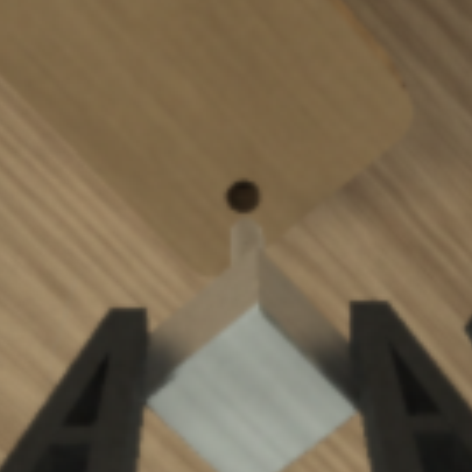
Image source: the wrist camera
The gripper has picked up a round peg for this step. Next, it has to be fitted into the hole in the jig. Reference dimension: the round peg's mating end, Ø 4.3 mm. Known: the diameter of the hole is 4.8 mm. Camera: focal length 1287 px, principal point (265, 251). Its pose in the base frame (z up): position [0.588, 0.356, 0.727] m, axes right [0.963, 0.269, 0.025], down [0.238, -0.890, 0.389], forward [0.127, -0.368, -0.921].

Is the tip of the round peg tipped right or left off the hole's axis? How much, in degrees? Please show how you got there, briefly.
Tip at (246, 234)
30 mm back along its center line: (249, 337)
If it were straight, that would be at (249, 337)
The difference has a component of 0.0 px right
At about 9.12 px/mm, that's 0.0 / 9.12 = 0.0 mm
Its rear end leans asin(0.0 / 30) = 0° that way
=> 0 degrees
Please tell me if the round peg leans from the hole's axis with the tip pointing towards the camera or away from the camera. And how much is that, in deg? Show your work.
Tip at (246, 234)
30 mm back along its center line: (249, 337)
If it were straight, that would be at (249, 337)
The difference has a component of 0.0 px away from the camera
At about 8.16 px/mm, that's 0.0 / 8.16 = 0.0 mm
Its rear end leans asin(0.0 / 30) = 0° that way
=> 0 degrees
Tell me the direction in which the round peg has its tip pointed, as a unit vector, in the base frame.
[0.00, 0.00, -1.00]
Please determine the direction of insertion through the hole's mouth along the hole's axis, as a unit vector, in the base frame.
[0.00, 0.00, -1.00]
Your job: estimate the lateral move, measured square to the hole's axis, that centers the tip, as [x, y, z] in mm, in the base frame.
[-1.0, 2.5, 0.0]
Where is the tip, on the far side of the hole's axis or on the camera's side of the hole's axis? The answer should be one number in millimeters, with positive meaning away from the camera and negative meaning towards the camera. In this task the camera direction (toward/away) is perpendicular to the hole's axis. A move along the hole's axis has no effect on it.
2.7
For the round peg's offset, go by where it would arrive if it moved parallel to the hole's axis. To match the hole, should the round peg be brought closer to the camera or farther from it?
Closer
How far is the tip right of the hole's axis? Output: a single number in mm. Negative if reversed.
0.3
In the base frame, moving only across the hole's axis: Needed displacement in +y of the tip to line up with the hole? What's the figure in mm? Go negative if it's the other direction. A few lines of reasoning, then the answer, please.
Move right ≈ -0.3 mm, along [0.96, 0.29, 0.00]
Move away from the camera ≈ -2.7 mm, along [0.29, -0.96, 0.00]
y: -0.3 × 0.29 + -2.7 × -0.96 = 2.5 mm
=> 2.5
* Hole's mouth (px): (243, 196)
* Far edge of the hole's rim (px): (243, 213)
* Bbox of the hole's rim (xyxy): [225, 180, 261, 213]
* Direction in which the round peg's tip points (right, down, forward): [-0.03, -0.39, 0.92]
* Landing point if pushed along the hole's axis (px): (245, 215)
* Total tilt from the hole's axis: 0 degrees
